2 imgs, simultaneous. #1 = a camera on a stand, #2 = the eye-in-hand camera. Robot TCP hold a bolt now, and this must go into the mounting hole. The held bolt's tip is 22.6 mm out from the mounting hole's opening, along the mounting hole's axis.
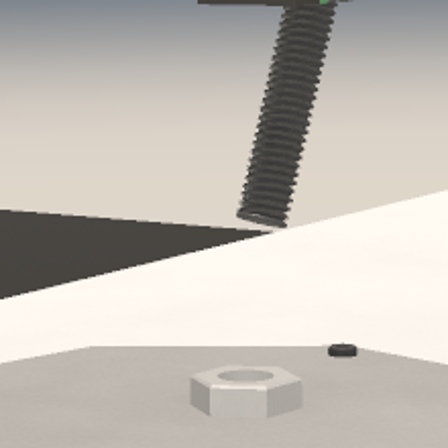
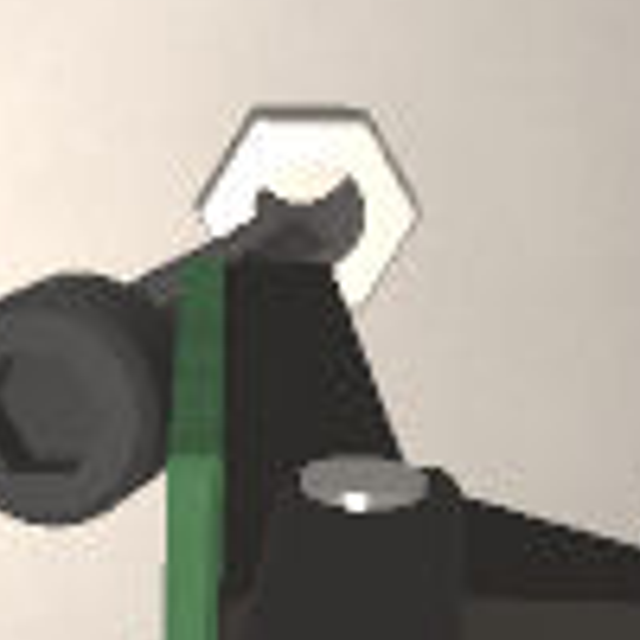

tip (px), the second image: (280, 271)
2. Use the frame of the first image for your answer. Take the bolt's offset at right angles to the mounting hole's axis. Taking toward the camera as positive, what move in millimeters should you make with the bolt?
1 mm
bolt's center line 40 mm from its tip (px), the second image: (49, 406)
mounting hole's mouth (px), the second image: (309, 214)
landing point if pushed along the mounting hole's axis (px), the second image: (275, 199)
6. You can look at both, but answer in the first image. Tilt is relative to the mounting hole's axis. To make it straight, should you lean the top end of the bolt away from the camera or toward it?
toward
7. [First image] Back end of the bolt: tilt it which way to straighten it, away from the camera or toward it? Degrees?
Toward the camera, 13°
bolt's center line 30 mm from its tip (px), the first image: (306, 23)
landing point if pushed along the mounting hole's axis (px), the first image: (262, 373)
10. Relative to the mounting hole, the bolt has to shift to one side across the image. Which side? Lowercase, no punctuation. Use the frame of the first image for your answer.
left
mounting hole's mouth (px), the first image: (245, 375)
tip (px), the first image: (261, 222)
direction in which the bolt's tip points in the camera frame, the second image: [0.28, -0.17, 0.94]
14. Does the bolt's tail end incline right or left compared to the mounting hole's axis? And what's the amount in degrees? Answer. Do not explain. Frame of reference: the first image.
right, 13 degrees
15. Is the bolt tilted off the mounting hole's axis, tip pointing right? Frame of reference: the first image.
no
